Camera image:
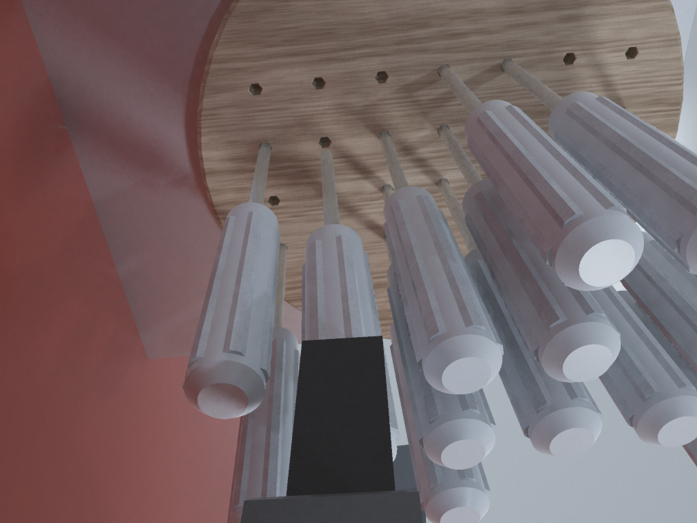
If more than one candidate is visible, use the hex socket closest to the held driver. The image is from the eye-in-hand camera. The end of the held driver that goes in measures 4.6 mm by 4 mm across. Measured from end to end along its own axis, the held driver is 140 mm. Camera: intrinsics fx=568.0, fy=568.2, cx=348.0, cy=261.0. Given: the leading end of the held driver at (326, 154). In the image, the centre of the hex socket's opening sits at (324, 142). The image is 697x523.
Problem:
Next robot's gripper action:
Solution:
It's lined up and straight, so guide it straight in.
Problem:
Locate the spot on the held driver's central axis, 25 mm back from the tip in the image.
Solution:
(328, 181)
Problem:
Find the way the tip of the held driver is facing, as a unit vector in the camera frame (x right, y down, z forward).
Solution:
[-0.06, -0.53, 0.84]
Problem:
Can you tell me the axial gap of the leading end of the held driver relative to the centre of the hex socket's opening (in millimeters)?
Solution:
12.4
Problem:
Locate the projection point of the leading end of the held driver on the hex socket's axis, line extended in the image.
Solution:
(325, 154)
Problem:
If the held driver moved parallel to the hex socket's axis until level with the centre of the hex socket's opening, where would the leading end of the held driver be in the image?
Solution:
(325, 142)
